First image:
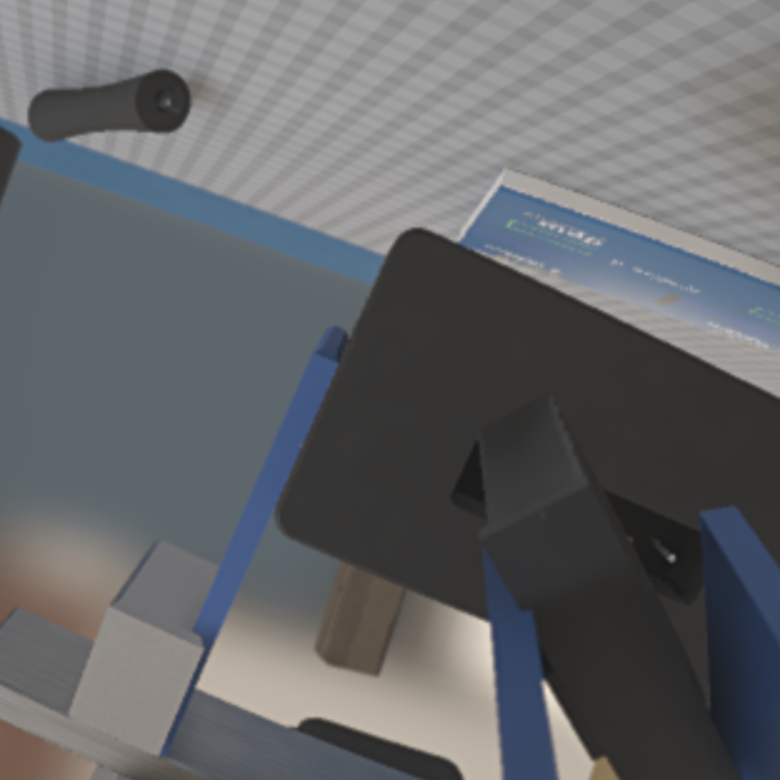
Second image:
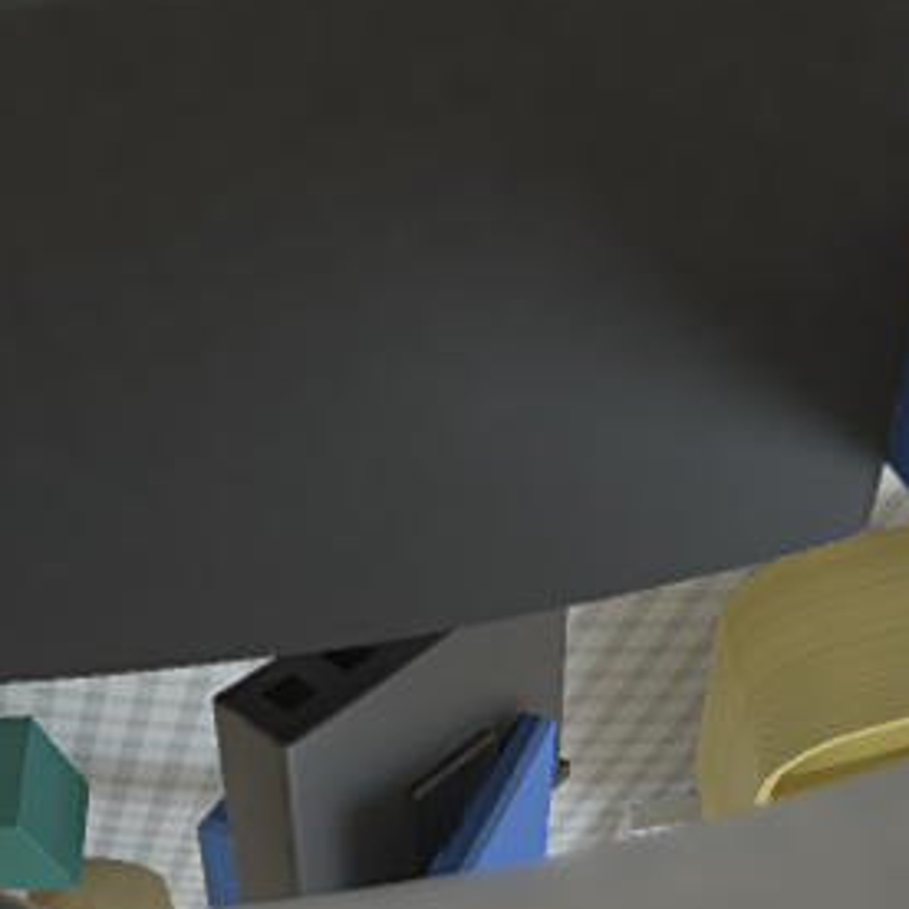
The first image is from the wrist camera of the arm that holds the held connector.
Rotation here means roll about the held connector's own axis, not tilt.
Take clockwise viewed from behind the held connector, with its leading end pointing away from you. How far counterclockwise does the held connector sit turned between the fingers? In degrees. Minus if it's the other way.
20

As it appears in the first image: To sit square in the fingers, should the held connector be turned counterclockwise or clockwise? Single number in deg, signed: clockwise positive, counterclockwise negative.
20

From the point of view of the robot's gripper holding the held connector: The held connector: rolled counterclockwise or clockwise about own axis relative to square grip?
counterclockwise
